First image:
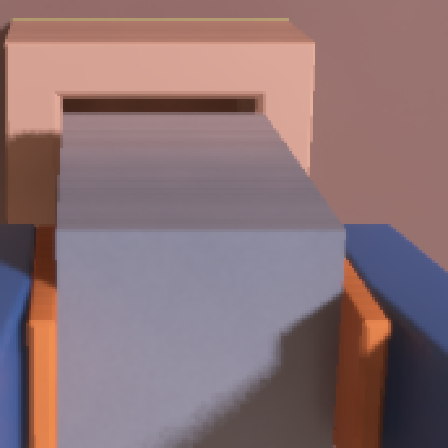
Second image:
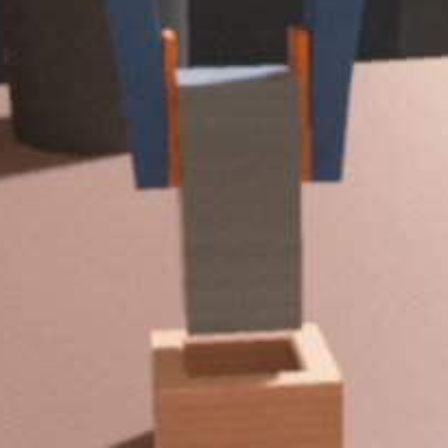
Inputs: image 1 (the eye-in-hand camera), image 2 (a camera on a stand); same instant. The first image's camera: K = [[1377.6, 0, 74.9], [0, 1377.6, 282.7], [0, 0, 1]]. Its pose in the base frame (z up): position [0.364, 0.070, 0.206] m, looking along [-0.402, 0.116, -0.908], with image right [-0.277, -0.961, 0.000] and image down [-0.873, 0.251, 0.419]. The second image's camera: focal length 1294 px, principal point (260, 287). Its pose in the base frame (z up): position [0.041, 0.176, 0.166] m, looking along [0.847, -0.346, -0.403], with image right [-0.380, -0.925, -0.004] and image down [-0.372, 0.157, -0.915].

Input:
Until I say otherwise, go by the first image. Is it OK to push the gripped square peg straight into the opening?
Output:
Yes. It's lined up and straight, so guide it straight in.
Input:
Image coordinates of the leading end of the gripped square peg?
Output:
(161, 211)
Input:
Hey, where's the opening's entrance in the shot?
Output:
(157, 194)
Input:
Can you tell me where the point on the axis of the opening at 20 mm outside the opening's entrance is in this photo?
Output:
(166, 232)
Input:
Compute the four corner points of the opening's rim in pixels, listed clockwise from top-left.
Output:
(61, 99), (257, 99), (249, 286), (61, 286)
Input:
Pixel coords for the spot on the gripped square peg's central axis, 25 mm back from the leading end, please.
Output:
(174, 267)
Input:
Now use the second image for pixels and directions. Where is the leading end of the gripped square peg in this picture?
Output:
(239, 316)
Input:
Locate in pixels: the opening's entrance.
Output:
(240, 354)
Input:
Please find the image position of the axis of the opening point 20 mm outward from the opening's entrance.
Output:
(238, 272)
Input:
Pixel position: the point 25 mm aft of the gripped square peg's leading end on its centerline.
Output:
(237, 212)
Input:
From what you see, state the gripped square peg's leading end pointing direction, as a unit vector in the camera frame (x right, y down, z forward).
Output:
[0.02, 0.96, 0.29]
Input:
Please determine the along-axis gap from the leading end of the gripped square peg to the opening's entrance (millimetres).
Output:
9.5 mm
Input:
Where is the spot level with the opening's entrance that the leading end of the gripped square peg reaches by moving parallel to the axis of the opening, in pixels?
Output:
(240, 354)
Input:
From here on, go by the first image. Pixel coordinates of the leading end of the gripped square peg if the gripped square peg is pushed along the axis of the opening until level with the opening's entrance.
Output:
(157, 194)
